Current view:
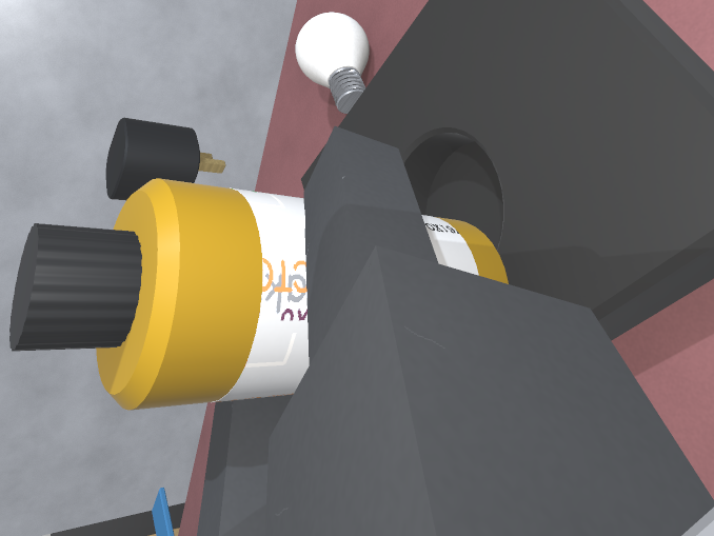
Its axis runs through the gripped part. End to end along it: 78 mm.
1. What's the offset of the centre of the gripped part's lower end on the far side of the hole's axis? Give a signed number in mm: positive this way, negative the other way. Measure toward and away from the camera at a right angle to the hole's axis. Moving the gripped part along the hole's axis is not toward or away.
-17.5

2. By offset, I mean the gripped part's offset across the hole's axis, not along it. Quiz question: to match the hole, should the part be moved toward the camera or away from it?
Away from it

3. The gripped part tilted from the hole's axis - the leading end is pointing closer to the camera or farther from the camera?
farther

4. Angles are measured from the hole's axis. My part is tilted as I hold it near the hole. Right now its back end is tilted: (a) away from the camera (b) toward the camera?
b

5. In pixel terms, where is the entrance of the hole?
(436, 212)

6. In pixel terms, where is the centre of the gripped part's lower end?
(455, 295)

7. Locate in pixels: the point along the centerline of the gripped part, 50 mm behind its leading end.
(230, 290)

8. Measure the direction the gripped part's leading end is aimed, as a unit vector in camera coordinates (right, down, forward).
[0.79, 0.18, 0.59]

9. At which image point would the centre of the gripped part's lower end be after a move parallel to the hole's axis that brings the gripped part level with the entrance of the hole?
(490, 295)

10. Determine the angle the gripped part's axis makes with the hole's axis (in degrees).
3°
